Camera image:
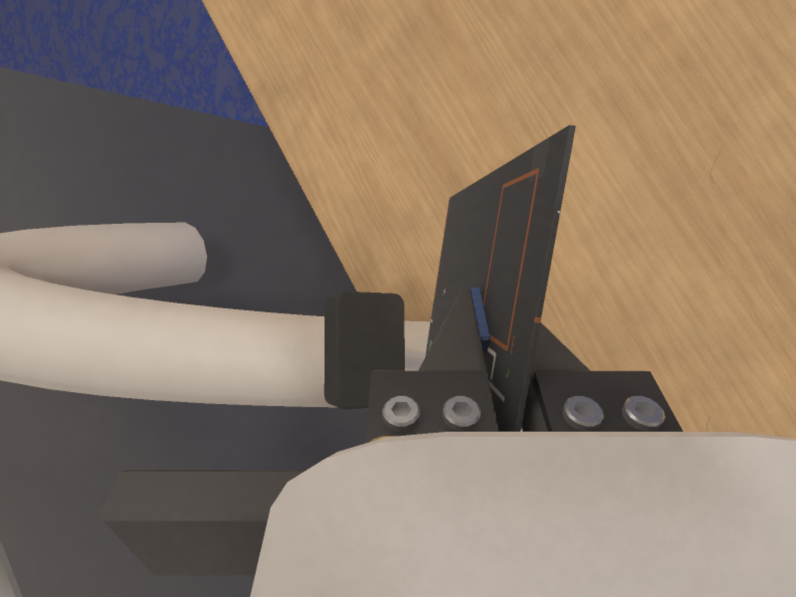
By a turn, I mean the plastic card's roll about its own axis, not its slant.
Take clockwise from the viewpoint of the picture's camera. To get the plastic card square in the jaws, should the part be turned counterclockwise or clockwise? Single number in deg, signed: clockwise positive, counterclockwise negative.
-8

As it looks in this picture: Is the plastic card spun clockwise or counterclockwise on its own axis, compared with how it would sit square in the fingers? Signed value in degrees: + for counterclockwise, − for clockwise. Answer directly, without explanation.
-8

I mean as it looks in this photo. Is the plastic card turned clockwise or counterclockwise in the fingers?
clockwise
